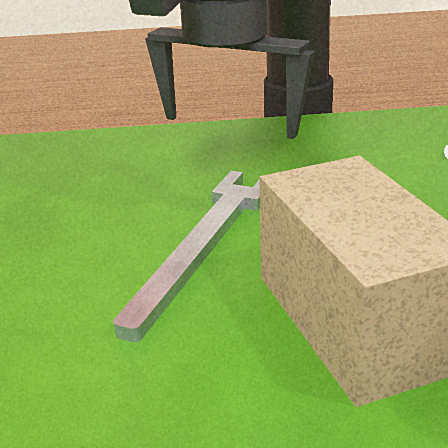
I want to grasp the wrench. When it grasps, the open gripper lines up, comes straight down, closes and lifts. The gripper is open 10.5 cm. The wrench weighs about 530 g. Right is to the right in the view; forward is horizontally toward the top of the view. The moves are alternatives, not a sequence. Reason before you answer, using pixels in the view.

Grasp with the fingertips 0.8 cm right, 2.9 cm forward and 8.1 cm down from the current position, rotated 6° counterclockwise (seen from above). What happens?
Open fingertips: (189, 189) and (296, 204)
Their height above the table: 0.7 cm
Way in: clear.
The fingers overlap it by 0.5 cm from their tips.
Width at the pads: 4.5 cm
Once gripped, the pads press on it head-on.
Weight: about 530 g
Center of mass: (205, 236), 7.2 cm horizontally from the middle of where it's gripped
That's more twist than the pads can resist.
Answer: It swings in the fingers, since they grip too far from its center of mass.

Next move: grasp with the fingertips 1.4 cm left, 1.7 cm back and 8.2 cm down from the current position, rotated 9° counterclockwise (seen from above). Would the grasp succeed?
Open fingertips: (161, 217) and (276, 232)
Their height above the table: 0.5 cm
Way in: clear.
The fingers overlap it by 0.7 cm from their tips.
Width at the pads: 2.0 cm
Once gripped, the pads press on it about 5° from head-on.
Weight: about 530 g
Center of mass: (205, 236), 2.2 cm horizontally from the middle of where it's gripped
The pads can hold that.
Answer: Yes.

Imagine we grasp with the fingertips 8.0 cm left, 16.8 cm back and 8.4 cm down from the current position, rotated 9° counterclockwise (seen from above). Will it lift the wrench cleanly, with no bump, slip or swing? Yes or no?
Open fingertips: (50, 330) and (190, 359)
Their height above the table: 0.3 cm
Way in: clear.
Between the pads: nothing. They close 0.5 cm to the side of it.
Answer: No
